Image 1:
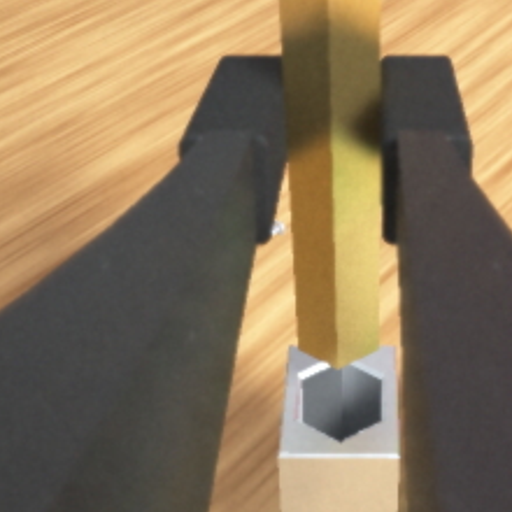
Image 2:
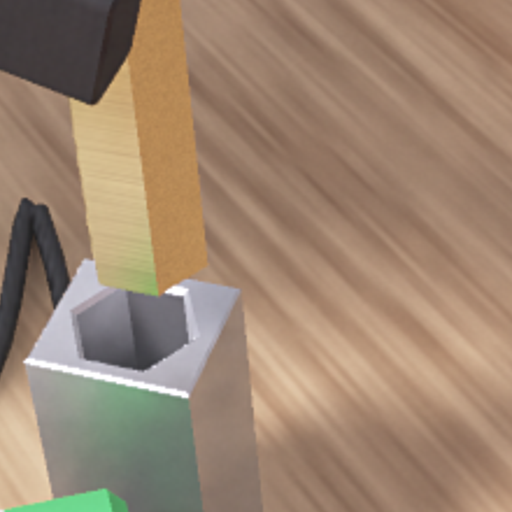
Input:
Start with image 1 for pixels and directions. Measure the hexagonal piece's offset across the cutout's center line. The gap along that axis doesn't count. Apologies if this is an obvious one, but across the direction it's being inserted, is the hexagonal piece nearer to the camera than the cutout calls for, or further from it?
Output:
further
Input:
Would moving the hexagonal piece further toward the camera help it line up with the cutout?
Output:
Yes
